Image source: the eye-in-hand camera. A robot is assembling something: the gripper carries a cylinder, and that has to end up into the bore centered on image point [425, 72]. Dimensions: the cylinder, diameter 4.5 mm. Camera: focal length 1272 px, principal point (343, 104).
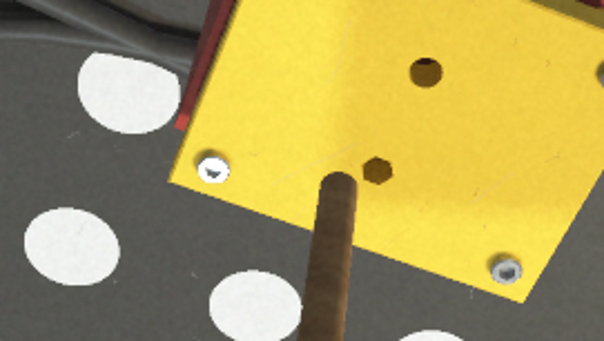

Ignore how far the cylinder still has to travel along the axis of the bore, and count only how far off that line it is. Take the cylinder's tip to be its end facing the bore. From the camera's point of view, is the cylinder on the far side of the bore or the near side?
The near side

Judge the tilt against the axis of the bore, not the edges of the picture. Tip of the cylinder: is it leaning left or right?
Right.

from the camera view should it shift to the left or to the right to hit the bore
to the right

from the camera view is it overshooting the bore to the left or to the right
to the left
